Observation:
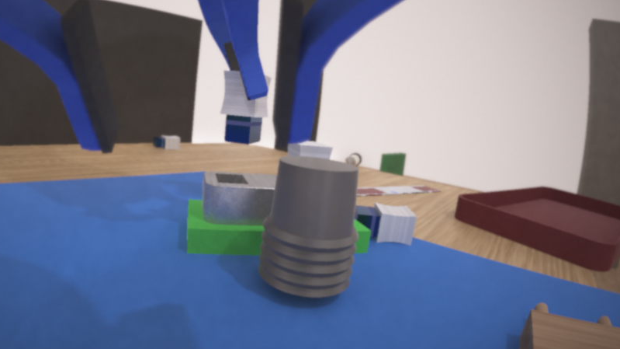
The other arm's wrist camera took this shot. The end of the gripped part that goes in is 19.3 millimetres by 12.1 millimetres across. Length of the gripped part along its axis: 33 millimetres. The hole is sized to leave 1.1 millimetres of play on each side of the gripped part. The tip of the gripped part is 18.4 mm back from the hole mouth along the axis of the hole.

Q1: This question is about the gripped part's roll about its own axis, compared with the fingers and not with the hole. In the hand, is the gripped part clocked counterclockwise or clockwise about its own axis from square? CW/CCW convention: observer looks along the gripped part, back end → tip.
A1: Clockwise
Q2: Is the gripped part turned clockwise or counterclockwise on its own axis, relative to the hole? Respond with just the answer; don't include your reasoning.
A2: Clockwise
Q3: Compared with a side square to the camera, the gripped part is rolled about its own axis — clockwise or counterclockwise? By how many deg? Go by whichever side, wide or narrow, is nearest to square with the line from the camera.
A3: 18° clockwise
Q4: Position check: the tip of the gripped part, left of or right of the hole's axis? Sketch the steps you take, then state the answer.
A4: Tip at (242, 141), hole at (231, 178)
Gap along the axis ≈ 18.4 mm
Pushed straight in, it lands at (239, 178)
Its miss has a component of 8.7 px right
Scale that way ≈ 2.04 px/mm
Offset = 8.7 / 2.04 = 4.3 mm
Final answer: Right
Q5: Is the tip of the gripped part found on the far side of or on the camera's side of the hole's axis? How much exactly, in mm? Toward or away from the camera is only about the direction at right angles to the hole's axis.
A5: Can't tell exactly from this view: probably between 4.0 mm to the camera's side and 7.0 mm to the far side. A closer look or another angle would help.
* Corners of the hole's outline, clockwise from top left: (214, 173), (242, 174), (248, 184), (218, 182)
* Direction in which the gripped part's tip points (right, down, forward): [-0.09, 0.99, 0.13]
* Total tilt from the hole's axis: 0°
